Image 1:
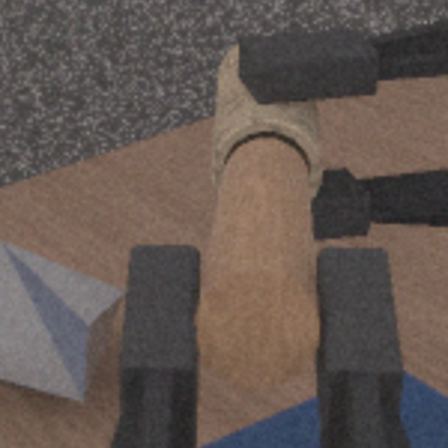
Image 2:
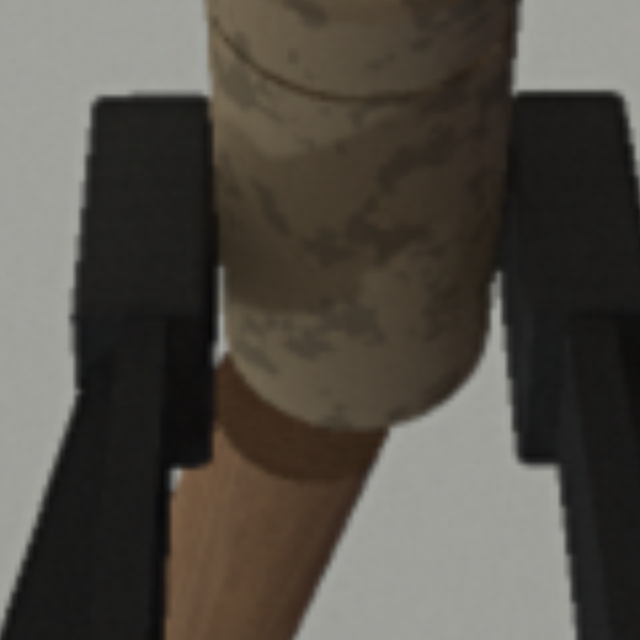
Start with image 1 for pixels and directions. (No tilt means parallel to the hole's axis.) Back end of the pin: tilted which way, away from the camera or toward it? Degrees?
Toward the camera, 12°
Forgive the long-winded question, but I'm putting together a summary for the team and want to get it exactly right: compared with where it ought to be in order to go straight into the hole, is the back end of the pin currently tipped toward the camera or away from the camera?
Toward
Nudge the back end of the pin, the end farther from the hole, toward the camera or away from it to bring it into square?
Away from it
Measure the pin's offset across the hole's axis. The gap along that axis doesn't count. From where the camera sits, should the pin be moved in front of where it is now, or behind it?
behind
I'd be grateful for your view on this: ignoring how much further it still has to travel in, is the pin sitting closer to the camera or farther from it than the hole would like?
closer
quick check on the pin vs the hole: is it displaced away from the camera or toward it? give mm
toward the camera, 3 mm
